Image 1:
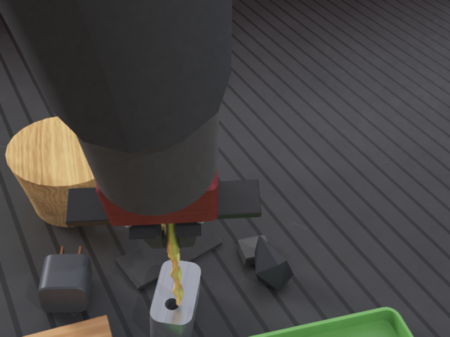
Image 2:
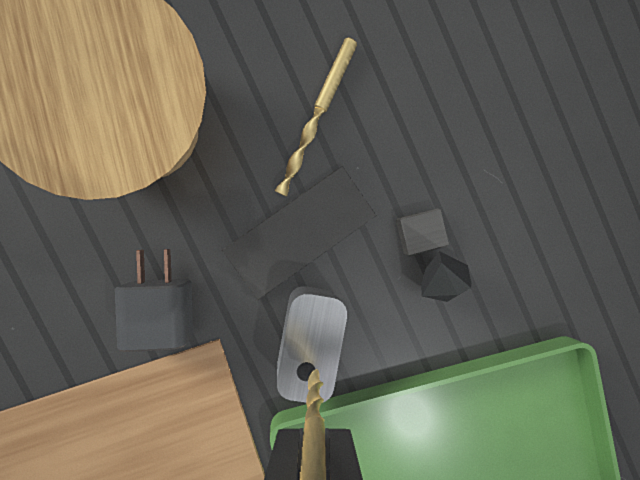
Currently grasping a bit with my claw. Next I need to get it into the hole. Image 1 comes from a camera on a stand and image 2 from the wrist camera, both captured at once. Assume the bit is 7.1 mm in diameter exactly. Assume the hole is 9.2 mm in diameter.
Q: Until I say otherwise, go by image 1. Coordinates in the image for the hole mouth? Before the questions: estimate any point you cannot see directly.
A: (172, 304)
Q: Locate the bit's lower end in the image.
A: (178, 301)
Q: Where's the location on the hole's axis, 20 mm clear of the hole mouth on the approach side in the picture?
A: (172, 285)
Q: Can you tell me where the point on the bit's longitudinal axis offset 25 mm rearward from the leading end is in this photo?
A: (176, 276)
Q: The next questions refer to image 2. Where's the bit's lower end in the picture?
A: (315, 376)
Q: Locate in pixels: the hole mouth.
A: (306, 371)
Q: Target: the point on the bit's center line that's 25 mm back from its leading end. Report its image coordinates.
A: (315, 398)
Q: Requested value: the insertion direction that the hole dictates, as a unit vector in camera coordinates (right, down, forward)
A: [-0.09, -0.04, 1.00]
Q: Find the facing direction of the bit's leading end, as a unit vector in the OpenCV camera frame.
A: [0.00, -0.03, 1.00]
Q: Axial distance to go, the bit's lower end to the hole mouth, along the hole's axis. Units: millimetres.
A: 4.4 mm
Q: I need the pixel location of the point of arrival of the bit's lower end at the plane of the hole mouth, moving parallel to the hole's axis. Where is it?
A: (315, 373)
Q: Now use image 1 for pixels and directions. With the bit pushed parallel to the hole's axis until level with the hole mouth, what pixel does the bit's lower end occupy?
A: (178, 305)
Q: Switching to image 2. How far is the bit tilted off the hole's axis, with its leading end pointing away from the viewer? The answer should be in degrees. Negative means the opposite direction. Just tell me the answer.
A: 1
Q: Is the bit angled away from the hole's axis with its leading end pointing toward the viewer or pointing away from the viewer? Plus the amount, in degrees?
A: 1° away
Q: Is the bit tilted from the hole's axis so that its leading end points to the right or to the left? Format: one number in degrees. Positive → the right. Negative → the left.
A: 5
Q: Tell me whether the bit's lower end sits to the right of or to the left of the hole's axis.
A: right
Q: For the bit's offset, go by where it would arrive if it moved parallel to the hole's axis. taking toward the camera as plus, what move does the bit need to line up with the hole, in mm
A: +1.6 mm
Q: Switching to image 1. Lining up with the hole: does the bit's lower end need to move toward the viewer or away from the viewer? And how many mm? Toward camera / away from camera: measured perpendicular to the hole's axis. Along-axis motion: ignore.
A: 0.7 mm away
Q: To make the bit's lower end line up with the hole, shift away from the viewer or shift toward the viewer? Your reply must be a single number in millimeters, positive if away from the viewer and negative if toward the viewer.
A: 0.7
